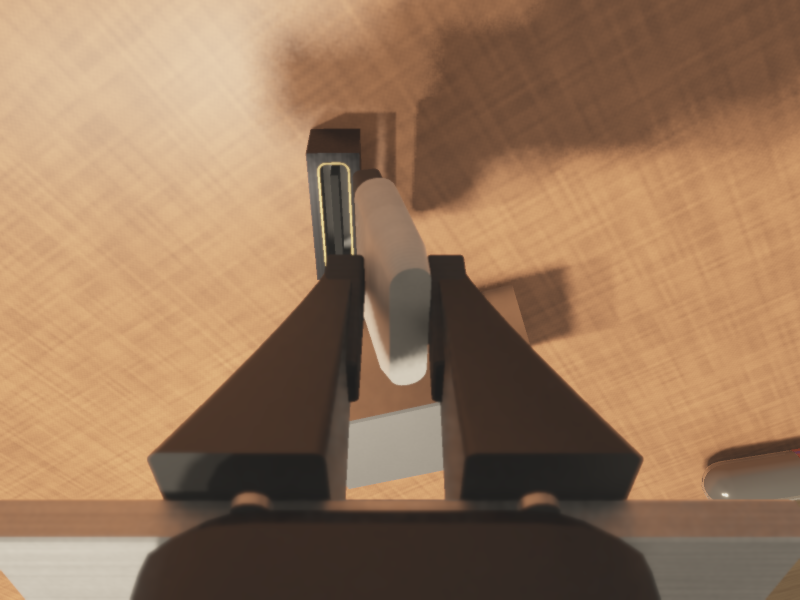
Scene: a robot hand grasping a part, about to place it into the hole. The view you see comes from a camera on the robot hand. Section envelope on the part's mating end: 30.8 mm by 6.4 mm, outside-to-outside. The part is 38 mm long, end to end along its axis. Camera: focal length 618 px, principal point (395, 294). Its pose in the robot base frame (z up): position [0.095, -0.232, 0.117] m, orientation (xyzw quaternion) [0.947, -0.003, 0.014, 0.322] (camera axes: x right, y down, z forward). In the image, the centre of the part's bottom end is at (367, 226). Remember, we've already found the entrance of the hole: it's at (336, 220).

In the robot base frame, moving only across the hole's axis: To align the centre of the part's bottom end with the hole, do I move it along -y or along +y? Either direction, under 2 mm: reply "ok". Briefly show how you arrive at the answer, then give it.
Move right ≈ -7.7 mm, along [1.00, -0.09, 0.00]
Move farther from the camera ≈ 4.2 mm, along [-0.09, -1.00, 0.00]
y: -7.7 × -0.09 + 4.2 × -1.0 = -3.5 mm
So: -y

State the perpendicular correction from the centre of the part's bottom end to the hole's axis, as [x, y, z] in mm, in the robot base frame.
[-8.1, -3.6, 0.0]

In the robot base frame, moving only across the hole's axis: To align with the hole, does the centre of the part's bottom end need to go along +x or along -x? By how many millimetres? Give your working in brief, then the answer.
Move right ≈ -7.7 mm, along [1.00, -0.09, 0.00]
Move farther from the camera ≈ 4.2 mm, along [-0.09, -1.00, 0.00]
x: -7.7 × 1.0 + 4.2 × -0.09 = -8.1 mm
So: 8.1 mm -x

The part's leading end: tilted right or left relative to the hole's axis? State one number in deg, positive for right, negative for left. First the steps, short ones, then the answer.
Leading end at (367, 226)
30 mm back along its center line: (399, 305)
If it were straight, that would be at (366, 303)
The difference has a component of 33.0 px right
At about 4.91 px/mm, that's 33.0 / 4.91 = 6.7 mm
Its rear end leans asin(6.7 / 30) = 13° that way, so its leading end points left
So: -13

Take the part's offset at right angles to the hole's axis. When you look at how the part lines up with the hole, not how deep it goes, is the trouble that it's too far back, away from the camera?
No

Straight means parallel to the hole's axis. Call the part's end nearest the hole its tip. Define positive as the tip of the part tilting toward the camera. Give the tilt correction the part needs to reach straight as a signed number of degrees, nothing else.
-2

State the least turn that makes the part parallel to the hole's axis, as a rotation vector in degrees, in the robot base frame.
[-3, -13, 0]

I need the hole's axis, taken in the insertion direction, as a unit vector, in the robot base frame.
[0.00, 0.00, -1.00]
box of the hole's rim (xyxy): [319, 164, 352, 270]
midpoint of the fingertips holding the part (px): (395, 273)
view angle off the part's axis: 36 deg
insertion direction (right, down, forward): [-0.03, -0.61, 0.79]
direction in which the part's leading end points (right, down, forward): [-0.25, -0.63, 0.74]
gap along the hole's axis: 8.7 mm
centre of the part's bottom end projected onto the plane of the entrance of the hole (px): (368, 208)
